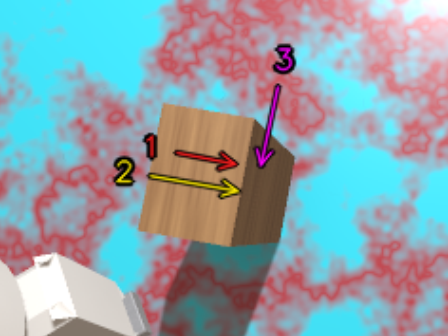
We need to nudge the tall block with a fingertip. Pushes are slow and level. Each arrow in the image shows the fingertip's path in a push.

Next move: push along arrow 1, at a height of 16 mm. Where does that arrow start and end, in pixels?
From (176, 152) to (235, 164)

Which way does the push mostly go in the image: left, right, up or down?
right

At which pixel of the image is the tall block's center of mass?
(232, 186)

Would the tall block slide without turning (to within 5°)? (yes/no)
no
